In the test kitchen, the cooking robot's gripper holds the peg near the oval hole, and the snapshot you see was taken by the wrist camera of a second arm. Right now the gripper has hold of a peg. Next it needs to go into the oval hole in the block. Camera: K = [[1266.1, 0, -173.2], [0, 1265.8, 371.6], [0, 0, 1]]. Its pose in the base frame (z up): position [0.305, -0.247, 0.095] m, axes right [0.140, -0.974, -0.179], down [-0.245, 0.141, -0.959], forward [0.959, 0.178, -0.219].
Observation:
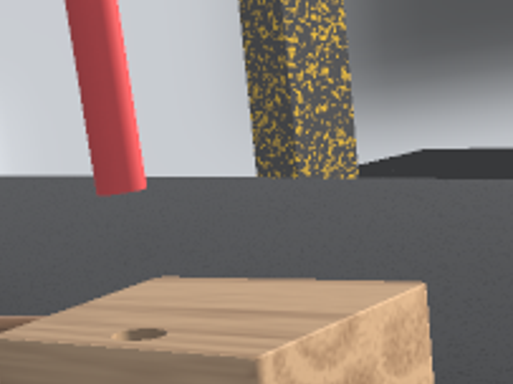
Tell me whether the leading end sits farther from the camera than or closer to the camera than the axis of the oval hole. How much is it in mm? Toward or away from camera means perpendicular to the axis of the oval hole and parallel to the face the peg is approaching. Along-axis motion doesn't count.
Unclear from this view: somewhere between 14.0 mm closer and 3.0 mm closer. I'd look again from closer, or from another side.
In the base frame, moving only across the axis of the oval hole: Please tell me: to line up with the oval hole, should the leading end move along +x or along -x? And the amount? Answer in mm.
Hard to tell from this view: probably between 2.0 mm -x and 8.0 mm +x. A closer look or another angle would help.
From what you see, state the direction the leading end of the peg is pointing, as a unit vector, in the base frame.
[-0.03, -0.03, -1.00]
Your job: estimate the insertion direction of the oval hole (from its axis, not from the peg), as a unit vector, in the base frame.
[0.00, 0.00, -1.00]
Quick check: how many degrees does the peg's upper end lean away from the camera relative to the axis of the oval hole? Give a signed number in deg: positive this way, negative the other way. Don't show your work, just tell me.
2
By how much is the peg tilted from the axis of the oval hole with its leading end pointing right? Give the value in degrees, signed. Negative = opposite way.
2
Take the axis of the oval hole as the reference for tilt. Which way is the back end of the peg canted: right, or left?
It's canted left.
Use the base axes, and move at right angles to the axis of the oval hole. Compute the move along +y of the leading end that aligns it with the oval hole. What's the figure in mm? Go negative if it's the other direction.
-0.1
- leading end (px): (121, 191)
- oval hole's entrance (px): (139, 334)
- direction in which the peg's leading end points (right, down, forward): [0.20, 0.96, 0.18]
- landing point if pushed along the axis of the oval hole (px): (140, 339)
